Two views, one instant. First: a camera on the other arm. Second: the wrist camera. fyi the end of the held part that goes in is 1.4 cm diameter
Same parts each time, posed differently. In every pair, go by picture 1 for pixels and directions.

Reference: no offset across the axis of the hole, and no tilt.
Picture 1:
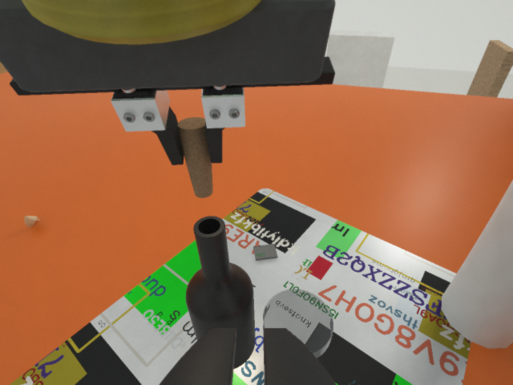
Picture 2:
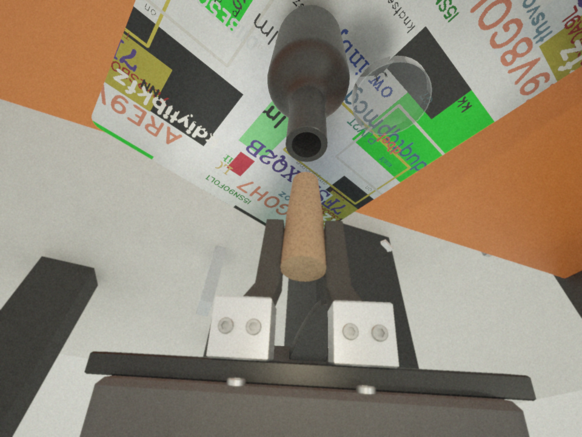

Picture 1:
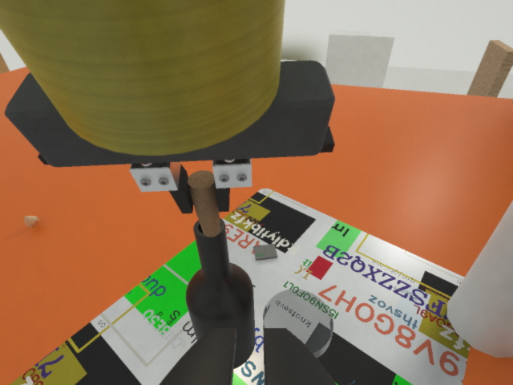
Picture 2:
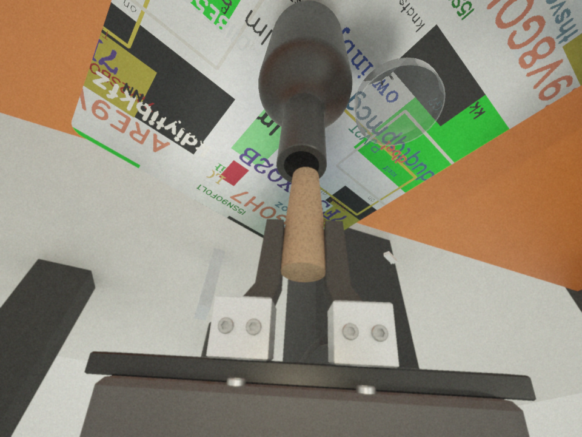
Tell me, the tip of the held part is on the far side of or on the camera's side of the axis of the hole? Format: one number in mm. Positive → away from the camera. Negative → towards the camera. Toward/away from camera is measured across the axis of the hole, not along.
-5
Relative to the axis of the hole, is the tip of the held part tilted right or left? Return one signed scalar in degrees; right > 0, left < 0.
+1.3
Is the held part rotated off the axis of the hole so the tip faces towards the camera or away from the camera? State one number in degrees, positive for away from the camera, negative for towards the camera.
+7.0
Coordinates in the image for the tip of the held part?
[211, 230]
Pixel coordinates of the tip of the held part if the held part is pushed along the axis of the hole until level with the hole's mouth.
[211, 231]

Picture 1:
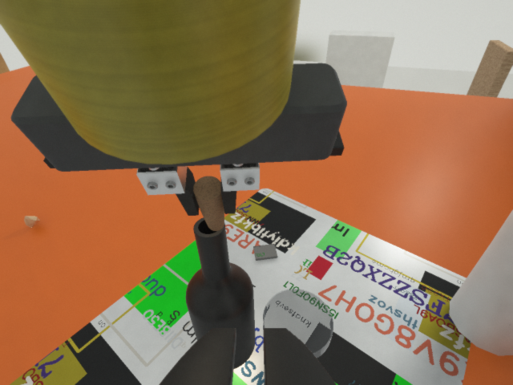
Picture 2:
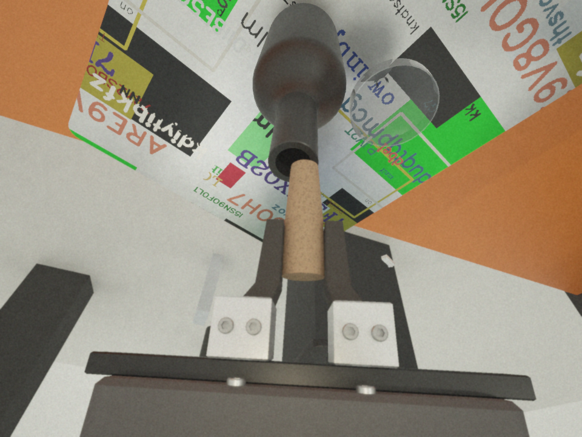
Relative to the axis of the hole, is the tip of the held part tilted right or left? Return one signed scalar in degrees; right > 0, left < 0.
+2.6
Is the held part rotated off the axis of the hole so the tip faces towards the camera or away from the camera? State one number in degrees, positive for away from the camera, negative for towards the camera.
+21.7
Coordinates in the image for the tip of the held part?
[216, 223]
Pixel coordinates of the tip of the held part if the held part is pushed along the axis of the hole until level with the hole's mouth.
[216, 225]

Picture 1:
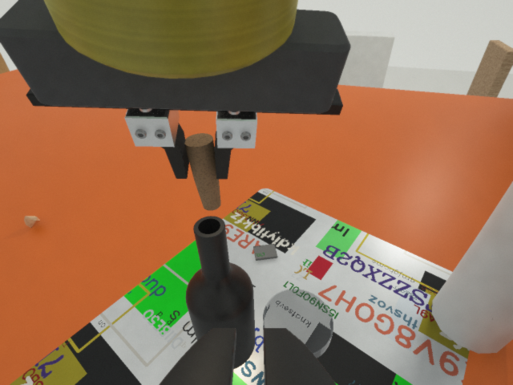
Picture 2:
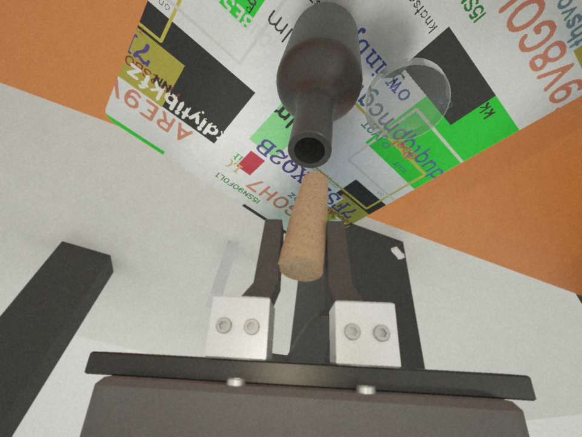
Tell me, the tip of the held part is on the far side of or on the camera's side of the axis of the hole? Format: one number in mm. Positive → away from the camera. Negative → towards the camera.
-3
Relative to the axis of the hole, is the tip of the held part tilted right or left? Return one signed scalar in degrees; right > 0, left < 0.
+2.7
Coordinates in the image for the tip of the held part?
[212, 204]
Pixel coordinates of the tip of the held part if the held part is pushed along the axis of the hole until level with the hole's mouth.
[215, 227]

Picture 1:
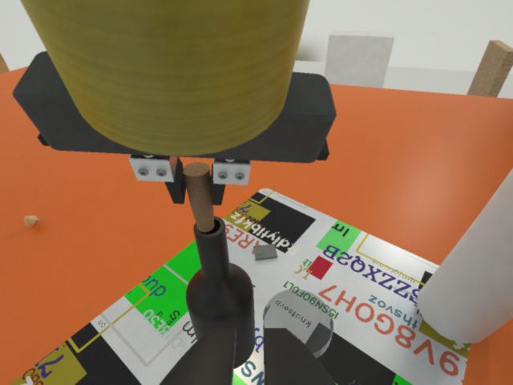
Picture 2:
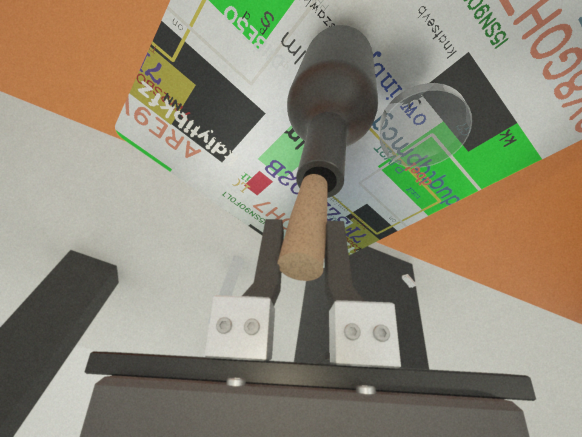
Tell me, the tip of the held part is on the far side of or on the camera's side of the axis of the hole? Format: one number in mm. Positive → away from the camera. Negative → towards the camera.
-1
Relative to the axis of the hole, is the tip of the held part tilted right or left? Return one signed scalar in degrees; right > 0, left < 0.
0.0
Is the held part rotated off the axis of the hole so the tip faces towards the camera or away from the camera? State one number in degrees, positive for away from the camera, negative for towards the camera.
0.0
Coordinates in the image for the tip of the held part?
[205, 226]
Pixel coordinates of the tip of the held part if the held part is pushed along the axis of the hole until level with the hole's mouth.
[206, 227]

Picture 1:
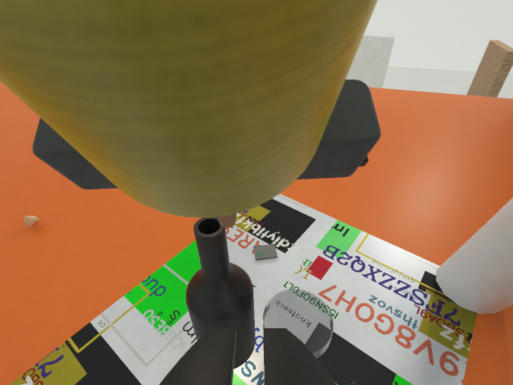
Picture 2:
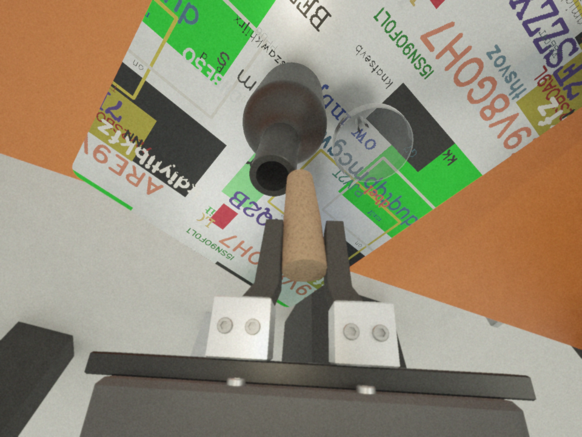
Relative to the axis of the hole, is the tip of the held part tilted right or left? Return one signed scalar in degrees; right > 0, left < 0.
-1.6
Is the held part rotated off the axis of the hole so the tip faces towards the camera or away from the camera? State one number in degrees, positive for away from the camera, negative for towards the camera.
+16.7
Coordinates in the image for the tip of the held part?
[227, 220]
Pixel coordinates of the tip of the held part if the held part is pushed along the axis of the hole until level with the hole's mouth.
[227, 224]
